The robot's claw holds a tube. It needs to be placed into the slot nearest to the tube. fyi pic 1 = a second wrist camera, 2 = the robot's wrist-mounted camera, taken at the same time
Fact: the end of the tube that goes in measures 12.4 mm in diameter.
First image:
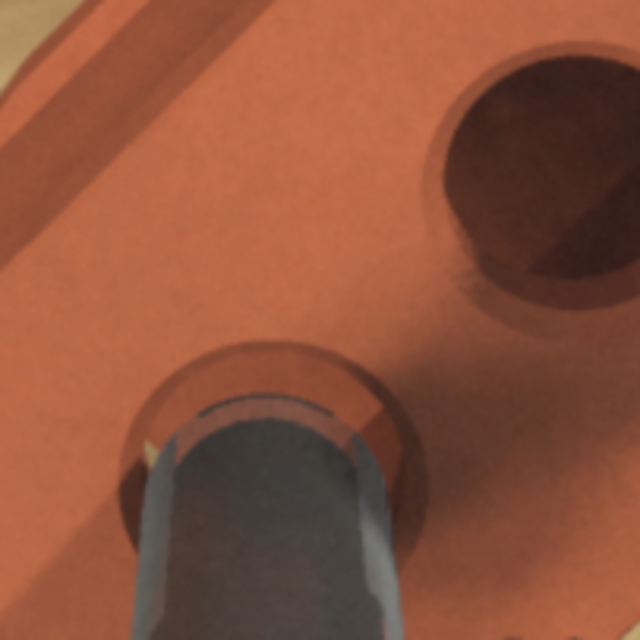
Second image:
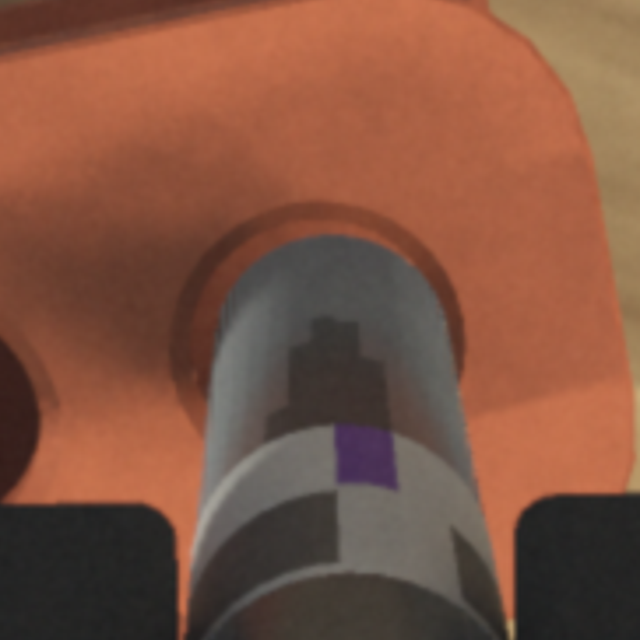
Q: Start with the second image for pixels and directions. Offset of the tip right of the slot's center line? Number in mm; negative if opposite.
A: 0.7
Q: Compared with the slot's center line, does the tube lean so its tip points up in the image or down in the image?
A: Up
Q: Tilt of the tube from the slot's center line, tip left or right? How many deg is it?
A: 3° right
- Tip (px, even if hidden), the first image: (266,506)
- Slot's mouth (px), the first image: (273,486)
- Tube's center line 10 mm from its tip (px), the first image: (266,598)
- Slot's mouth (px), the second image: (317,348)
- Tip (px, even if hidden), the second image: (331,343)
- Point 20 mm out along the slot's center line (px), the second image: (347,429)
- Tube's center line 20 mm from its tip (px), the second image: (336,454)
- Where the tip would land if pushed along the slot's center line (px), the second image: (330,341)
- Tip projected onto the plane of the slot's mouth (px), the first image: (266,499)
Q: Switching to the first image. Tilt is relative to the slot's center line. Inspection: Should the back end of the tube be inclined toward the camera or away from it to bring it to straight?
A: The back end should be inclined 5° away from the camera.
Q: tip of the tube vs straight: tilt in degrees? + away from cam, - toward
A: +5°
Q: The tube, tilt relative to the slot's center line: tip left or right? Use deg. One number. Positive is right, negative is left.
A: 0
